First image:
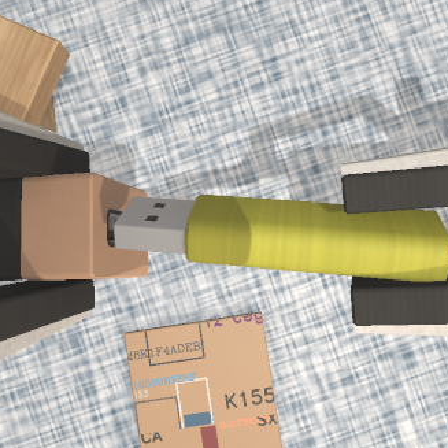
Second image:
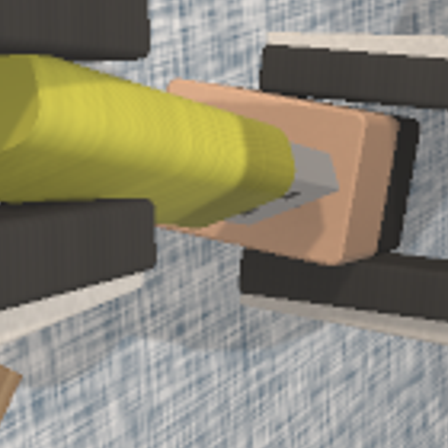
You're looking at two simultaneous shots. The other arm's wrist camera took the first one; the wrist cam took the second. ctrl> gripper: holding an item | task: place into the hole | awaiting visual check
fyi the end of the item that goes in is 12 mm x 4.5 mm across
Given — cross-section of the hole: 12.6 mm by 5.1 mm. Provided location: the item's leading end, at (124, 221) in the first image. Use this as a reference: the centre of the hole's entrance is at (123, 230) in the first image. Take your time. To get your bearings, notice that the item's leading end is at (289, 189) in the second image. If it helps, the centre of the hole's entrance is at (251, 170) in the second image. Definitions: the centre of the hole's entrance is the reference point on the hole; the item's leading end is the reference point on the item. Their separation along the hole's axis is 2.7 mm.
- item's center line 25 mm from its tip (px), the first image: (269, 232)
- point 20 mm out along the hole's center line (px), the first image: (229, 226)
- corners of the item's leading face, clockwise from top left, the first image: (133, 195), (134, 218), (114, 249), (112, 224)
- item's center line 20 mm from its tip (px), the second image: (192, 168)
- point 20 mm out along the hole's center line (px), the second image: (170, 172)
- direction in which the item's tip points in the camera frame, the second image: [0.36, 0.17, 0.92]
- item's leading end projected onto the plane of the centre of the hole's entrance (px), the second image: (298, 189)
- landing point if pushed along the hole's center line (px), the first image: (109, 221)
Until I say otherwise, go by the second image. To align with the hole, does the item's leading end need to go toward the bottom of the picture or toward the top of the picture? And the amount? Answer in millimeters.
2 mm up
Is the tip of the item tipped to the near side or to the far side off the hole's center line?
near side
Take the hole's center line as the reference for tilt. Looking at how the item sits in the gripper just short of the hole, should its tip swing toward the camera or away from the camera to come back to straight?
Its tip should swing 6° away from the camera.
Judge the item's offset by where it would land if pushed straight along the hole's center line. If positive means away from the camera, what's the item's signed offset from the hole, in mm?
-6 mm
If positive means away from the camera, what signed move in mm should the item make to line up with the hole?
+6 mm
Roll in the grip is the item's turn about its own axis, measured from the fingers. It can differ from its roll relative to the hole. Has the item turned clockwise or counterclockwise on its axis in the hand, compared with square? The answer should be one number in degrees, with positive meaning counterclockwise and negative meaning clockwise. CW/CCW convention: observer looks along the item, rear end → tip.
19
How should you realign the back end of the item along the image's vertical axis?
Tilt it down
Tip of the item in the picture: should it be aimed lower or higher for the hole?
higher
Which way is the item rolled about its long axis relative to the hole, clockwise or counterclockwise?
counterclockwise
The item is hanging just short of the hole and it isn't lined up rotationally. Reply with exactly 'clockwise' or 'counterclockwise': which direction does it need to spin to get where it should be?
clockwise
